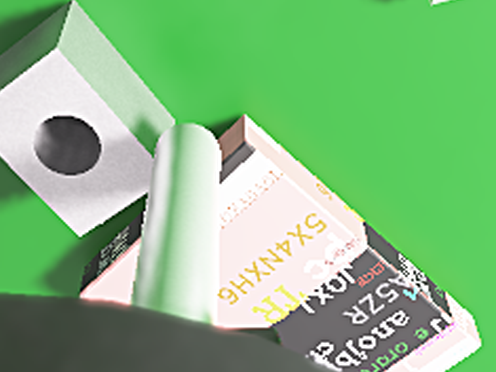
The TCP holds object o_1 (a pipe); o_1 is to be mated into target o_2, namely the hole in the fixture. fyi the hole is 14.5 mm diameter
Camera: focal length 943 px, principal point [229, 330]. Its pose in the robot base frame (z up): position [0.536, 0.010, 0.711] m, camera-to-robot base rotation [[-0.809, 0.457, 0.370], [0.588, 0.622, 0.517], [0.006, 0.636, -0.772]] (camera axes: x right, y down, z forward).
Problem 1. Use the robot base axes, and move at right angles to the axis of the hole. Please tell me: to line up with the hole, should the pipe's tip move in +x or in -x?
+x

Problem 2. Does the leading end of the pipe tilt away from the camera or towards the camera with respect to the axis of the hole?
Away

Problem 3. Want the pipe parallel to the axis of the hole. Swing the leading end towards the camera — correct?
Yes

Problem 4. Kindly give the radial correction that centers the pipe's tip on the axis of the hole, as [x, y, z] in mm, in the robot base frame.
[19.9, -16.5, 0.0]

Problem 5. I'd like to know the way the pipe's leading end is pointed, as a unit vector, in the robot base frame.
[0.06, 0.09, -0.99]

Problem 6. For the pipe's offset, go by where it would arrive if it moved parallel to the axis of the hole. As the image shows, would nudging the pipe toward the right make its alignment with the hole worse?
Yes

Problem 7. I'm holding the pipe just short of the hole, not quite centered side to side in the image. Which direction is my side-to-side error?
Rightward.

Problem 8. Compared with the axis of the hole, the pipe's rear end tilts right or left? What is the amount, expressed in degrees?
2 deg left

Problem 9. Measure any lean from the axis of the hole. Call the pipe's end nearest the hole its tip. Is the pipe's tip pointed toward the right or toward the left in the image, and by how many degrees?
Toward the right, 2°
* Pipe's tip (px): [187, 154]
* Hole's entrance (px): [67, 145]
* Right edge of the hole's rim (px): [100, 151]
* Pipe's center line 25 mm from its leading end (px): [183, 205]
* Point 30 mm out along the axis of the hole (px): [47, 222]
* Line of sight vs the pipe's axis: 23 deg
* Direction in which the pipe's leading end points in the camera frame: [0.00, -0.55, 0.84]

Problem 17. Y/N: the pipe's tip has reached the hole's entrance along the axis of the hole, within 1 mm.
Yes
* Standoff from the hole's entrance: 0.9 mm
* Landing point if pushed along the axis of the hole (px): [187, 152]
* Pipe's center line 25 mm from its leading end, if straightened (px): [184, 217]
